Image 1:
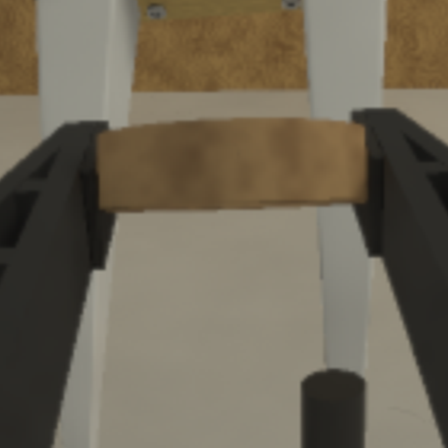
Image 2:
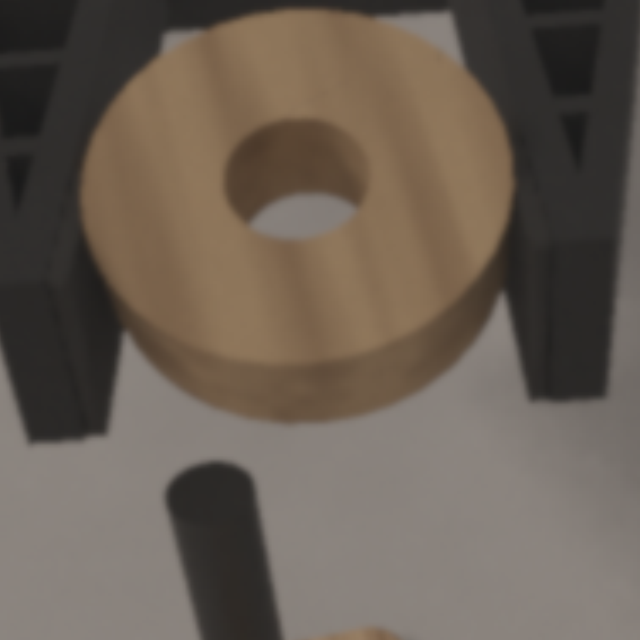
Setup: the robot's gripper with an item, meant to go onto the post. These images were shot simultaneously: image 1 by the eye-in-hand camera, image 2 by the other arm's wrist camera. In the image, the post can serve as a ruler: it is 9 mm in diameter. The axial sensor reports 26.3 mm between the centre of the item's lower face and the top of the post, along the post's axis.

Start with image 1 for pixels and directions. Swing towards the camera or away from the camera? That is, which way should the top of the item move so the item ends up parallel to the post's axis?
towards

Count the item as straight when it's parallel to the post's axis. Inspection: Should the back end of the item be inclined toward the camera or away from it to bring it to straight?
The back end should be inclined 20° toward the camera.

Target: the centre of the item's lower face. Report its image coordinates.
(233, 207)

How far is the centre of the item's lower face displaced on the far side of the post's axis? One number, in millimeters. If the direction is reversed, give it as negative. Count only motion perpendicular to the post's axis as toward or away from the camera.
-1.0

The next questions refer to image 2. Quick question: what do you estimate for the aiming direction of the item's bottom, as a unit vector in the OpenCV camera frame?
[0.02, 0.36, 0.93]

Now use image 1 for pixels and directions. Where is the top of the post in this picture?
(333, 384)

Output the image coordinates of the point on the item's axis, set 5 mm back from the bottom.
(232, 167)

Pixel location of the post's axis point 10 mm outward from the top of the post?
(333, 319)

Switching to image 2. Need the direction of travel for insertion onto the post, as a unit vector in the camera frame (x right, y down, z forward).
[0.04, 0.66, 0.75]

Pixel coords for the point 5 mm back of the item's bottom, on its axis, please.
(302, 212)

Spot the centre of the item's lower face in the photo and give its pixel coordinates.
(308, 250)

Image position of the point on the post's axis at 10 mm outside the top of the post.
(192, 413)

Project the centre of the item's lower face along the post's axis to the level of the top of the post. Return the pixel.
(336, 479)

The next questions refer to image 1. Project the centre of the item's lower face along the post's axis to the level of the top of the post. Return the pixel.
(242, 390)

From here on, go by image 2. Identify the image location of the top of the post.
(210, 492)

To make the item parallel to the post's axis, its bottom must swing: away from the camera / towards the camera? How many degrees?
towards, 20 deg

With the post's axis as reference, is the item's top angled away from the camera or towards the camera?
towards

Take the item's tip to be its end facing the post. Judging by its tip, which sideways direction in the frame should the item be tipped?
Left
